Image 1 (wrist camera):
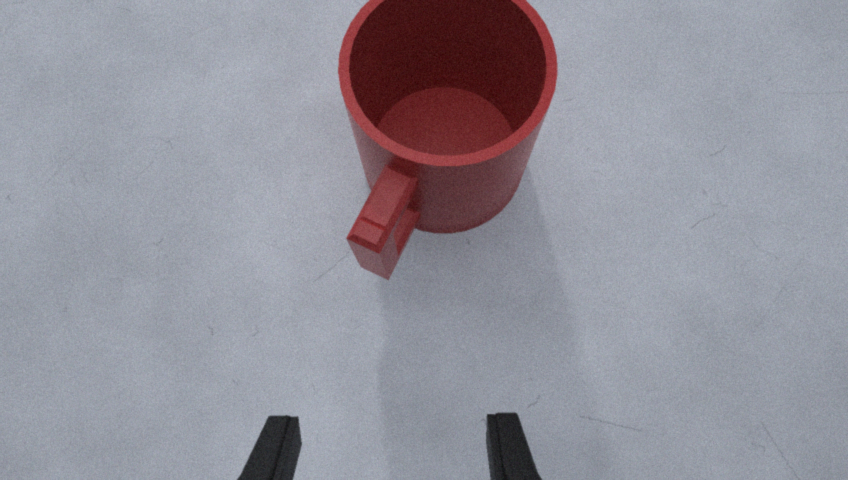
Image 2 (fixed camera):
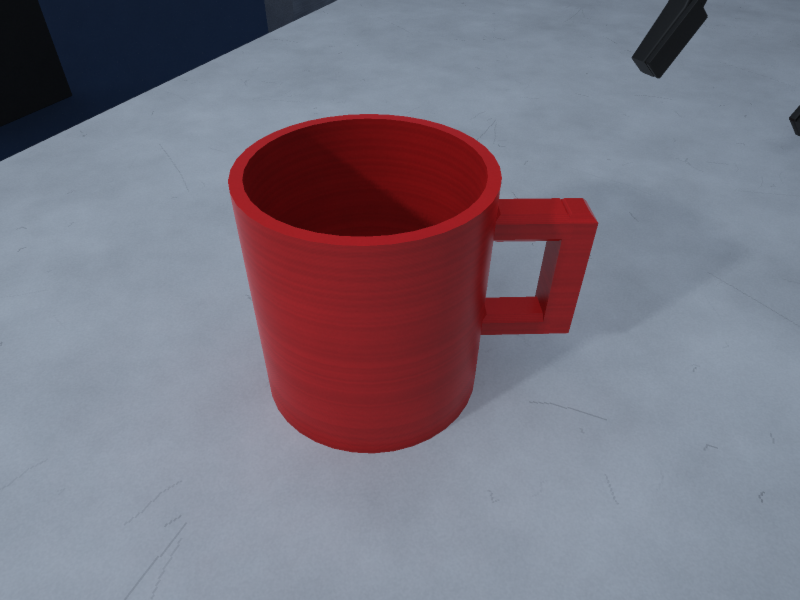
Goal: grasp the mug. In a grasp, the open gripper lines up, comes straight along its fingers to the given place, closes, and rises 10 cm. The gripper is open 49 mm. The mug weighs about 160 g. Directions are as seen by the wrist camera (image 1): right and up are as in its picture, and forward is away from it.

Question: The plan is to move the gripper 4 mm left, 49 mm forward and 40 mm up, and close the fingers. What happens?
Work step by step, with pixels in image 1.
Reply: Open fingertips: (316, 268) and (458, 266)
Their height above the table: 43 mm
Way in: clear.
The fingers overlap it by 5 mm from their tips.
They only catch its edge, so the first finger pushes it aside.
Answer: A finger catches its edge, and pushes it aside.
